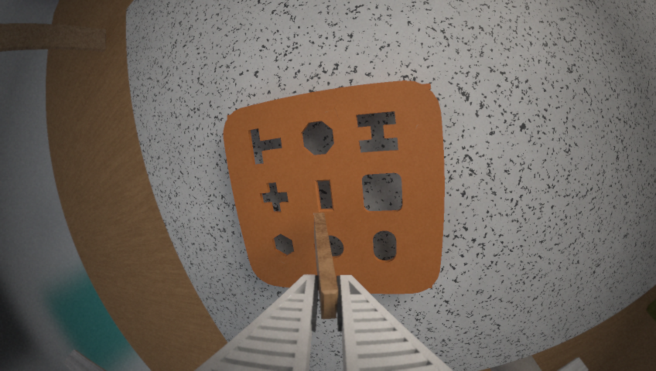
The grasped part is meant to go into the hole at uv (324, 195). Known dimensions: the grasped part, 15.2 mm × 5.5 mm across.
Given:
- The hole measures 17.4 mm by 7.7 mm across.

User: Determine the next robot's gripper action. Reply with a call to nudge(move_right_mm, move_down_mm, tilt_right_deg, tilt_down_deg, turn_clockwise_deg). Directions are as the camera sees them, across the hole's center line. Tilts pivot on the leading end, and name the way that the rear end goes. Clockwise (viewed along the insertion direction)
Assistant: nudge(-0.7, -12.5, -20, -5, -8)
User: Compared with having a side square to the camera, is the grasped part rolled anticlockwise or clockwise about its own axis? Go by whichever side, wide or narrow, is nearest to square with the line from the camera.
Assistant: Clockwise
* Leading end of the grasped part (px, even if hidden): x=318, y=224
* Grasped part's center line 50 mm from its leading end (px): x=326, y=287
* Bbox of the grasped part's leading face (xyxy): [315, 213, 322, 234]
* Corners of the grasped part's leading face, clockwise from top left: x=315, y=213, x=322, y=213, x=322, y=234, x=315, y=234
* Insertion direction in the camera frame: [0.27, -0.26, 0.93]
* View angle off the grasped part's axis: 29 degrees
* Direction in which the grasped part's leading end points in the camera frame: [-0.09, -0.35, 0.93]
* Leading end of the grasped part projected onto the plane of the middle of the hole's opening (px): x=325, y=216
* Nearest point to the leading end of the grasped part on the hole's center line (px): x=317, y=202
